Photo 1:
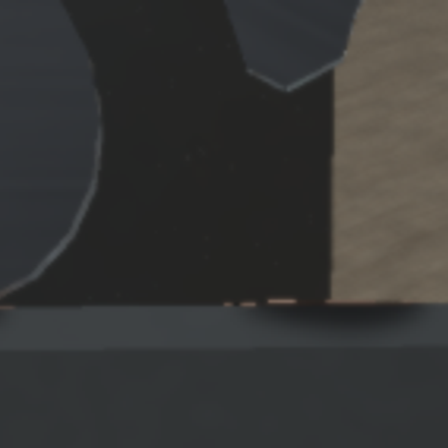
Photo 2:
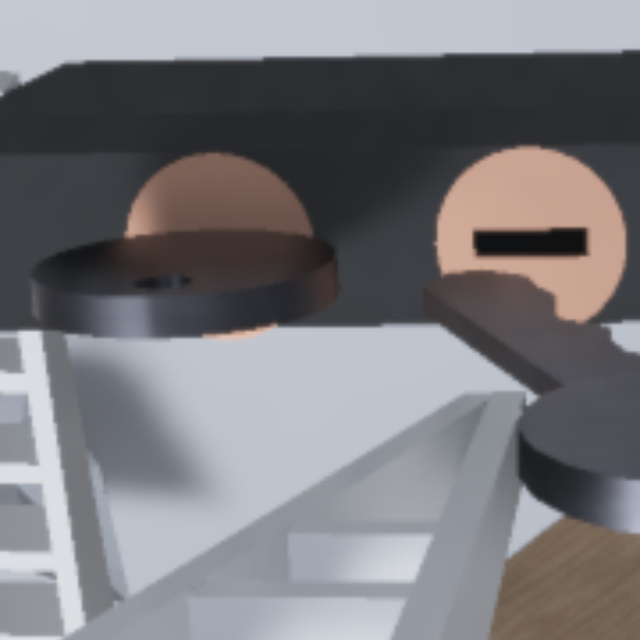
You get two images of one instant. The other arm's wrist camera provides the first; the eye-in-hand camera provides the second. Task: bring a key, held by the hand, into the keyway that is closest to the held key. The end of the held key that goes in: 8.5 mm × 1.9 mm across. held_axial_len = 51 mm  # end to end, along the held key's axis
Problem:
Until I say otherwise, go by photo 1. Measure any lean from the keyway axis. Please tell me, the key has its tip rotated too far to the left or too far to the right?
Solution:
Too far to the left.
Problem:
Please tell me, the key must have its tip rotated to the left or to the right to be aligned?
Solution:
To the right.
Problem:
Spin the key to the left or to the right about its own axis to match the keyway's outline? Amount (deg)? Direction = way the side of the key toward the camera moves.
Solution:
right, 2°
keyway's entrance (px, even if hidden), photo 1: (328, 309)
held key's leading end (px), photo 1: (266, 80)
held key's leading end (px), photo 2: (466, 284)
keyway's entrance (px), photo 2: (531, 243)
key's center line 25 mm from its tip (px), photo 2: (606, 376)
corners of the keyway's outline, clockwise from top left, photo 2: (472, 229), (588, 227), (589, 256), (474, 258)
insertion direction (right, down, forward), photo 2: [0.04, -0.37, 0.93]
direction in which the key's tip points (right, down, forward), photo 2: [-0.42, -0.35, 0.84]
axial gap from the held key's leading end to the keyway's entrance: 13.1 mm
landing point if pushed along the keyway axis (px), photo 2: (487, 243)
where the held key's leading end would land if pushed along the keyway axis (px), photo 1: (271, 309)
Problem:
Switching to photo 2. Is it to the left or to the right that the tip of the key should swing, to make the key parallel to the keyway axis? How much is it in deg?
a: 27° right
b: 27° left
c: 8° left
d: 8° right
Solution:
a
